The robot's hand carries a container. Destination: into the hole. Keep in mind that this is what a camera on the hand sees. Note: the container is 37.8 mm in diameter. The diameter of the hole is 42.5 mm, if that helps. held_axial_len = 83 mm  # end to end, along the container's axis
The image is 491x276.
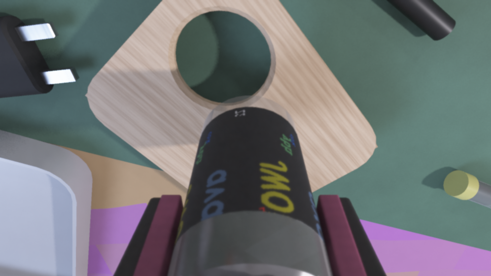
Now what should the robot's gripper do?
Swing the container's tail end 2° left, pivoting on its leading end. Move the container 0.0161 m left and 0.0183 m towards the camera. Then guide it straight in.
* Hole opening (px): [222, 64]
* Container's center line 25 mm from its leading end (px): [249, 177]
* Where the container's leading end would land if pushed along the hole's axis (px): [251, 107]
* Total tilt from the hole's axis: 2°
